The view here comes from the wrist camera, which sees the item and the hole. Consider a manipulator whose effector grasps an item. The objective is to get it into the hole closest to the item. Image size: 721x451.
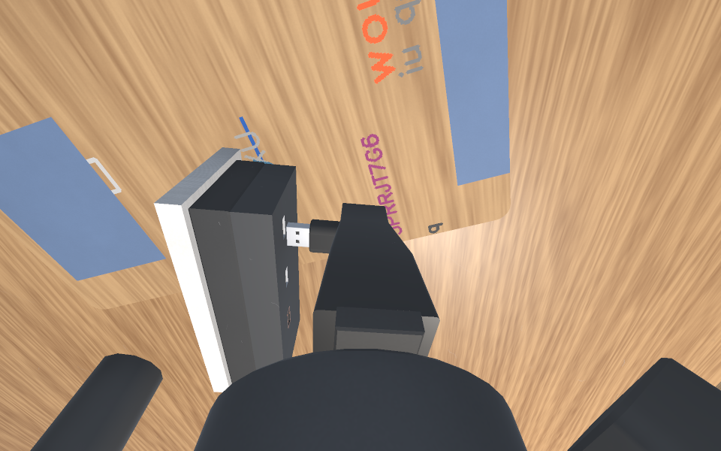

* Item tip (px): (287, 233)
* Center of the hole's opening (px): (284, 227)
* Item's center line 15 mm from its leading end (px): (316, 236)
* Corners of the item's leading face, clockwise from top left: (287, 221), (288, 240), (286, 245), (285, 226)
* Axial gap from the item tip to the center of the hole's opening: 1.9 mm
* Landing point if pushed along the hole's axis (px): (283, 233)
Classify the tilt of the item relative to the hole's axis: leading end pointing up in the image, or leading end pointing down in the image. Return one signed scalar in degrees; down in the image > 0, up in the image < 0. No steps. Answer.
-0.2
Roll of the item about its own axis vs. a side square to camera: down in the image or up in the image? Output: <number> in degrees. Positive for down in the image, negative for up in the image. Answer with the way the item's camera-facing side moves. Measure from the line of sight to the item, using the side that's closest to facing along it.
+35.2
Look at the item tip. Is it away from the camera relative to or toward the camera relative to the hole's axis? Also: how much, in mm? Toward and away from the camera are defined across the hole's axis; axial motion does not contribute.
Can't tell exactly from this view: somewhere between 8.0 mm toward and 3.0 mm away. I'd look again from closer, or from another side.
